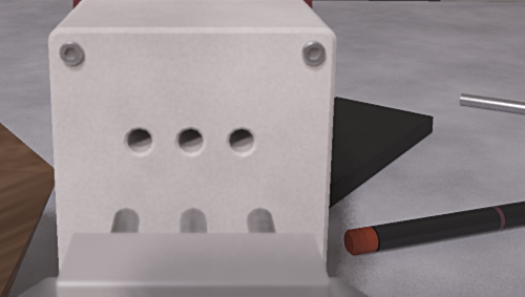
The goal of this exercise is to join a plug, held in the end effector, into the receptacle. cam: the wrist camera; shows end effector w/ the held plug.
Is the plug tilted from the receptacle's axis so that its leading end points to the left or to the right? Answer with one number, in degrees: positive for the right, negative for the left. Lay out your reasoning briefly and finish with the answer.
Leading end at (193, 220)
20 mm back along its center line: (193, 281)
If it were straight, that would be at (193, 281)
The difference has a component of 0.0 px to the left
At about 6.56 px/mm, that's 0.0 / 6.56 = 0.0 mm
Its back end leans asin(0.0 / 20) = 0° that way
Answer: 0

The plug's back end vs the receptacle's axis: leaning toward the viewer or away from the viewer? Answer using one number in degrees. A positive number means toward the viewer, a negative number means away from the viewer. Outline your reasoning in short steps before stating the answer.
If it were straight, the plug would be seen about 27° from end-on
It's seen about 27° from end-on
Its back end leans 27 - 27 = 0°
Answer: 0

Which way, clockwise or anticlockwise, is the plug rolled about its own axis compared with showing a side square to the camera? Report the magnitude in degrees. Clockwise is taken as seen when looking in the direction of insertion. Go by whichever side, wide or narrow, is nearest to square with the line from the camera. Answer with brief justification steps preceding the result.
Across its leading end, its midline runs from (114, 220) to (271, 220)
Square to the camera, that would run from (114, 220) to (271, 220)
So it's rolled about 0°
Answer: 0°
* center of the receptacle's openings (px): (190, 142)
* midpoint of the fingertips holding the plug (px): (193, 288)
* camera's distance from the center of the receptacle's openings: 16.6 cm
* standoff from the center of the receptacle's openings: 39.4 mm
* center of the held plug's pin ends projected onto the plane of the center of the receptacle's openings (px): (193, 141)
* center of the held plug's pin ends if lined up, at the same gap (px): (189, 220)
